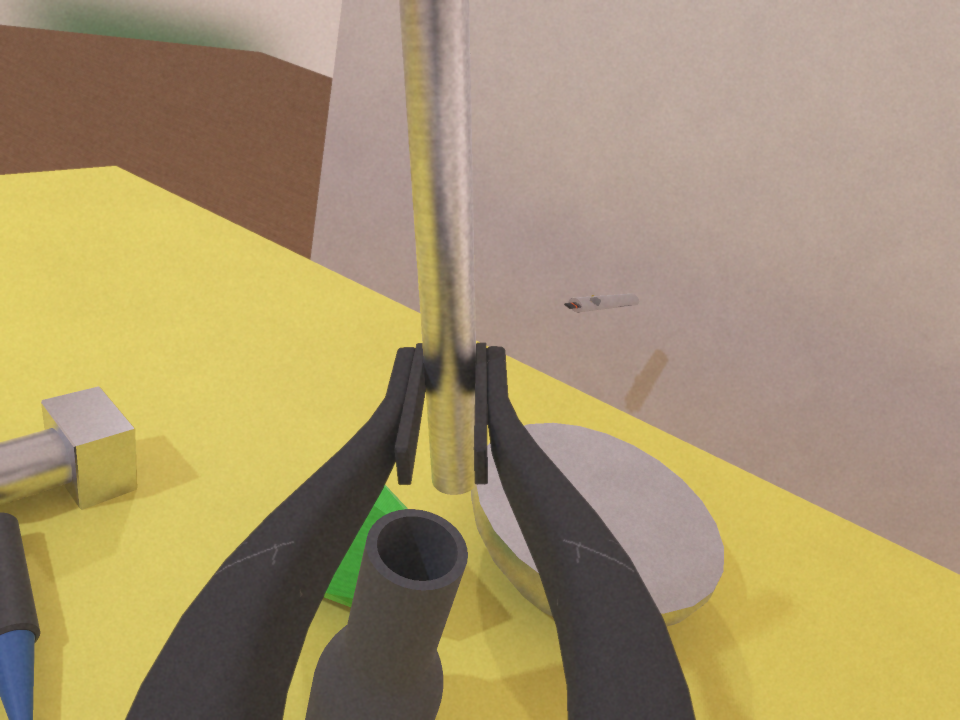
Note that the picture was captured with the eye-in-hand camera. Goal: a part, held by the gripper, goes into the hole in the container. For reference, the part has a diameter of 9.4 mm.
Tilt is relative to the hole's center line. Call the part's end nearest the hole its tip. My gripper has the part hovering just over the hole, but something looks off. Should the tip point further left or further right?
Further left.
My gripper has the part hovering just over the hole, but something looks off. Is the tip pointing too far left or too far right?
Too far right.
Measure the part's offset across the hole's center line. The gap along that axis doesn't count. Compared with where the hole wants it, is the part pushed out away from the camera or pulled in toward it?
Pushed out
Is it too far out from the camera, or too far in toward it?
Too far out from the camera, 4.4 mm.
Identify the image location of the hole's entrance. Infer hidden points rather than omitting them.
[417, 546]
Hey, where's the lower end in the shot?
[455, 478]
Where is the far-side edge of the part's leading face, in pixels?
[459, 464]
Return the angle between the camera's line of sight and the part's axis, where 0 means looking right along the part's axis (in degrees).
50 degrees
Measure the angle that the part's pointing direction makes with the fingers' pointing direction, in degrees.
90 degrees
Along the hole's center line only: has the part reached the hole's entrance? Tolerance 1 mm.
no
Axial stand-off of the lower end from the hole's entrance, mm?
16.5 mm
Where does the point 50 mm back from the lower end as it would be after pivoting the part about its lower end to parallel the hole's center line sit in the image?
[525, 247]
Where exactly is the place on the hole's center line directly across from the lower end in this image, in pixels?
[434, 488]
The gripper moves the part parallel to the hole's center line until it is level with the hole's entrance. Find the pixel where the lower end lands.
[437, 536]
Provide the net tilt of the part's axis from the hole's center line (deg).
15 degrees
